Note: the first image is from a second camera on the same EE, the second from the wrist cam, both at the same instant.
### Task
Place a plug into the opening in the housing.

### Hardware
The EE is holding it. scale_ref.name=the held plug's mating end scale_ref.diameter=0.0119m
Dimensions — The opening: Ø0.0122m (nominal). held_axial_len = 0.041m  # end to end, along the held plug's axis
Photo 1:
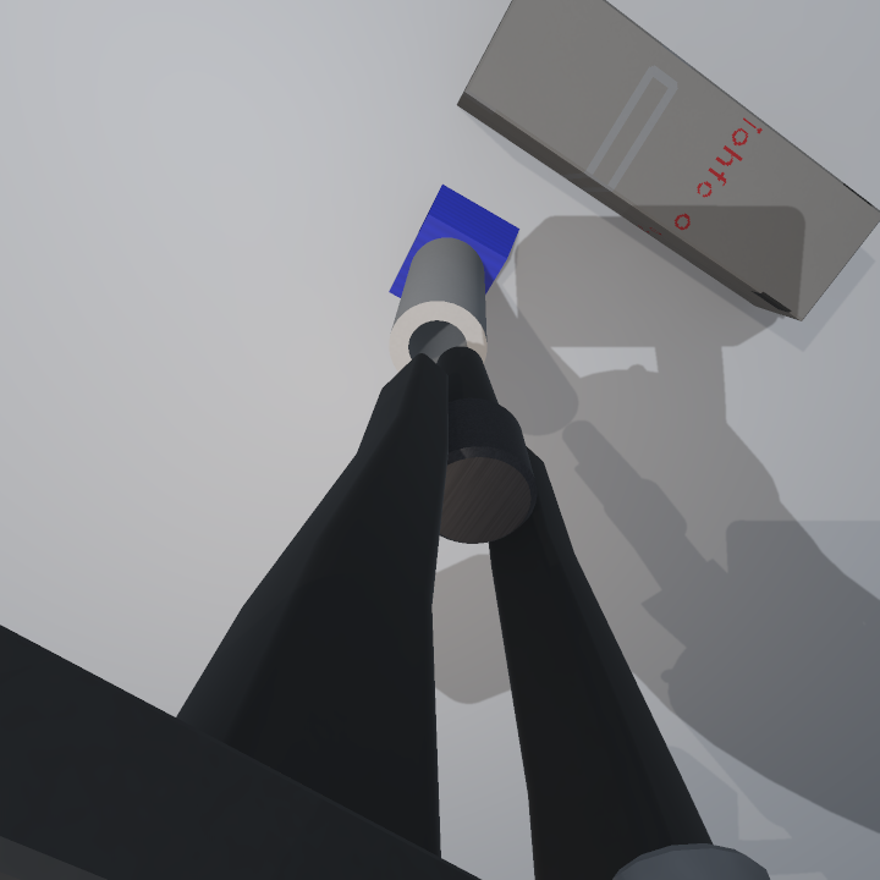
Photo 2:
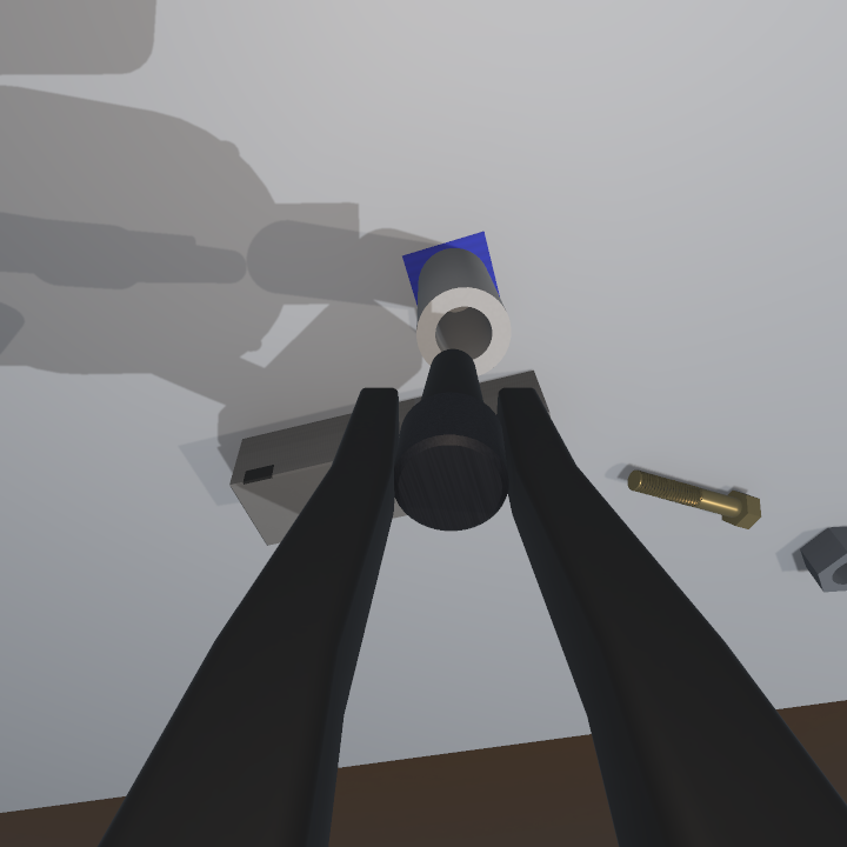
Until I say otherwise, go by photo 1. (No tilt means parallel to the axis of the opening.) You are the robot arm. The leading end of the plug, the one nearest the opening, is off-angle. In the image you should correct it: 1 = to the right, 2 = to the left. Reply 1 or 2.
1
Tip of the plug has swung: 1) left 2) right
1
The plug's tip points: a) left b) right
a
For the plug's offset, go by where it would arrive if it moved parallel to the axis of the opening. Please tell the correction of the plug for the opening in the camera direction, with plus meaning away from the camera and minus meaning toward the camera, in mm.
+1.2 mm
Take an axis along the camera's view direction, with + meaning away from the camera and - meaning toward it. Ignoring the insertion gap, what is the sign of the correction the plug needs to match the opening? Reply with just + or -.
+
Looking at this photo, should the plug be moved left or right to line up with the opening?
It should be moved left.
